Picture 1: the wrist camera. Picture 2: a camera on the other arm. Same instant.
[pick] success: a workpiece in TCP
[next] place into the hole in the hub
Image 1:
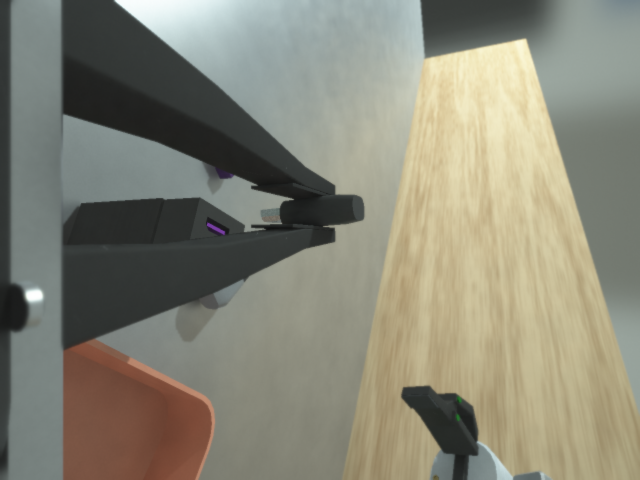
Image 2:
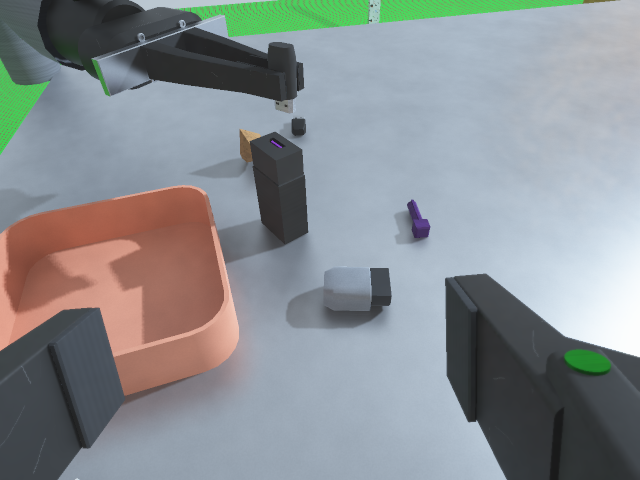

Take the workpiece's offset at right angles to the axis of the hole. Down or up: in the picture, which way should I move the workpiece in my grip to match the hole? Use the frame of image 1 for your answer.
down

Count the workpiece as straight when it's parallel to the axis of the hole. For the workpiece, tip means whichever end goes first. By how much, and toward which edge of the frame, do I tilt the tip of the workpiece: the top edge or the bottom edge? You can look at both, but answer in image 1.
4° toward the top edge

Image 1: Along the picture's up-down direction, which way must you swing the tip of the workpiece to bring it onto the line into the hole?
Upward

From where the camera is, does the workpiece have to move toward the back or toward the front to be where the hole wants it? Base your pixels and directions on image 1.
front

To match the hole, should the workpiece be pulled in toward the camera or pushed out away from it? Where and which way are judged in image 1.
Pulled in

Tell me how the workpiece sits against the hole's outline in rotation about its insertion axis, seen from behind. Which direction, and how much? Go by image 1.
Counterclockwise, 18 degrees

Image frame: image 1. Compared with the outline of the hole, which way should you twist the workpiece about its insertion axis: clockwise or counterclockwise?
Twist it clockwise.

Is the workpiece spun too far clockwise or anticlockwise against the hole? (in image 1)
anticlockwise
